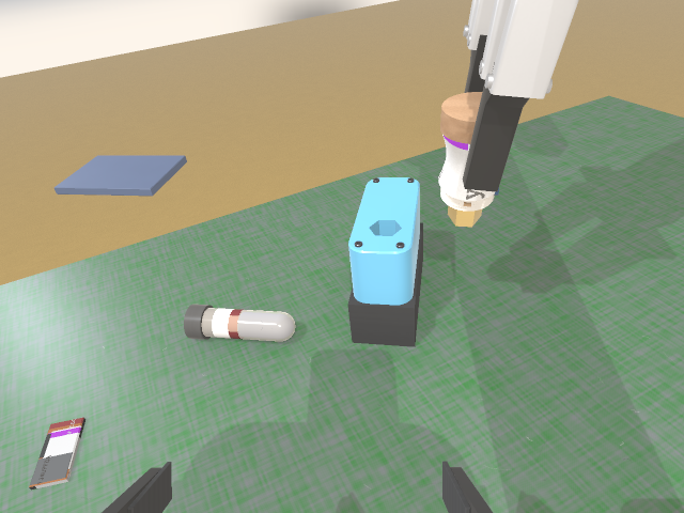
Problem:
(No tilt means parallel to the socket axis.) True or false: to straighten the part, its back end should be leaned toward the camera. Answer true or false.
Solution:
false

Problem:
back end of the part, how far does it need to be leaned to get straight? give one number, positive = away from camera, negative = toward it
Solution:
+19.4°

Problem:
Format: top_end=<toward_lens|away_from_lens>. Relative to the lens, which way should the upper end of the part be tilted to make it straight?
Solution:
top_end=away_from_lens

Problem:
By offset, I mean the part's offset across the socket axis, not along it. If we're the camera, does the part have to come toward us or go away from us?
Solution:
toward us

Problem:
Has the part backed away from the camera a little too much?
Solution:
Yes

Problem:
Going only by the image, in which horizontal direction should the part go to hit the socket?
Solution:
Leftward

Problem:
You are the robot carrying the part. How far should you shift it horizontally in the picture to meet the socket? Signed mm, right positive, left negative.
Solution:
-38.8 mm
